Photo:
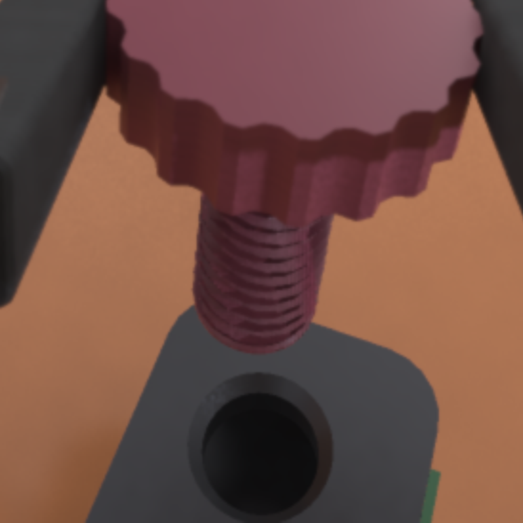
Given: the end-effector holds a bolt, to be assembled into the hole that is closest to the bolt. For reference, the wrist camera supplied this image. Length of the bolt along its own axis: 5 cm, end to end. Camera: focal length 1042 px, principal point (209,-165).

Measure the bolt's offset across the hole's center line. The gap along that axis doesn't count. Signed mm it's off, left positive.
1.0 mm
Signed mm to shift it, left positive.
-1.0 mm
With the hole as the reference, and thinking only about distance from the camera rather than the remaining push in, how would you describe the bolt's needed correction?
Closer to the camera
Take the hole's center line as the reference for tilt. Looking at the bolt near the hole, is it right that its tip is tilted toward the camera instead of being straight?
Yes
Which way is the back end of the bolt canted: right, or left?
It's canted right.
